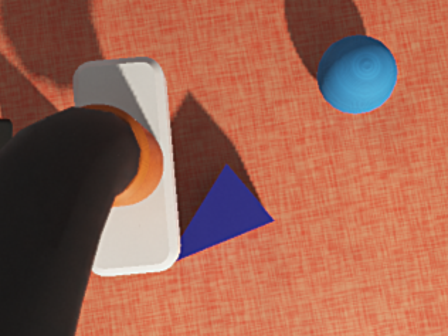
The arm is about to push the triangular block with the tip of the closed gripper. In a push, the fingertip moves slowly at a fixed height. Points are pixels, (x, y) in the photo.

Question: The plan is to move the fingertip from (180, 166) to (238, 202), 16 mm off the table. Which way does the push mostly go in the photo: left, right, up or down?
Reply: right

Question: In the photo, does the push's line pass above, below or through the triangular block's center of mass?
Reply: Above it

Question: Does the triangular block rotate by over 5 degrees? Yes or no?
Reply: Yes
